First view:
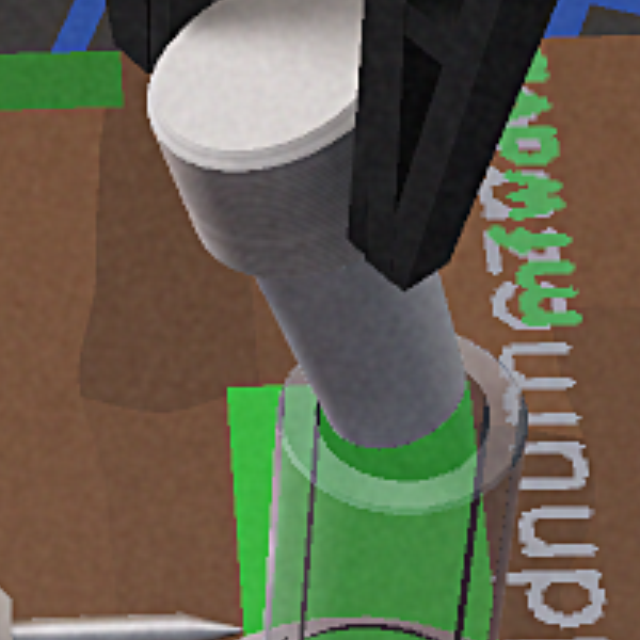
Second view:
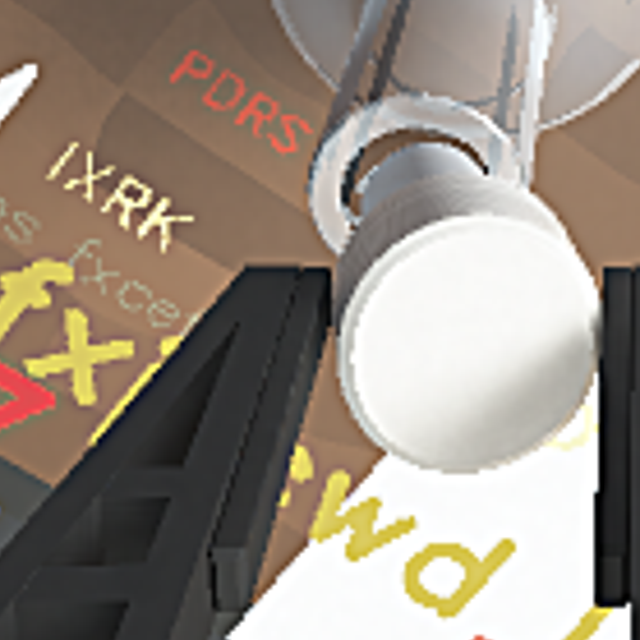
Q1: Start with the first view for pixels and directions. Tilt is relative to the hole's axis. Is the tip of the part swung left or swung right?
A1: It's swung right.
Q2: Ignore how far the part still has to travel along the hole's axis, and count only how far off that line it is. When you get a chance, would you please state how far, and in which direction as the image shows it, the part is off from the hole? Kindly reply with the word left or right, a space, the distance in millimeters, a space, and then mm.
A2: left 0.8 mm
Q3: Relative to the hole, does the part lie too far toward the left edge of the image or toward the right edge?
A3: It lies too far toward the left edge.
